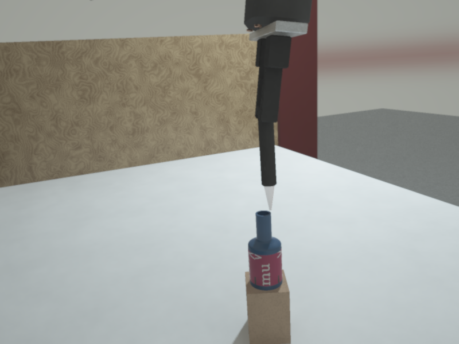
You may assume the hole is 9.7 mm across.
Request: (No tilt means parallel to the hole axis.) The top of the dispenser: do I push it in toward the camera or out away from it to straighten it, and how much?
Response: In toward the camera, 6 degrees
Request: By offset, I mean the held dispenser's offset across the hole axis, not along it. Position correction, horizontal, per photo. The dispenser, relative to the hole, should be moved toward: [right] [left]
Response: Left
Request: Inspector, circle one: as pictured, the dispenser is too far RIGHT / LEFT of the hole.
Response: Right
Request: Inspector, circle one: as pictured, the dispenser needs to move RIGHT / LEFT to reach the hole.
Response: Left
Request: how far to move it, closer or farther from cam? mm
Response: closer, 3.2 mm
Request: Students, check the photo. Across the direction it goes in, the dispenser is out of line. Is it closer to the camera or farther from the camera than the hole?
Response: Farther
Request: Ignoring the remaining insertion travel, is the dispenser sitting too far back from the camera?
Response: Yes.
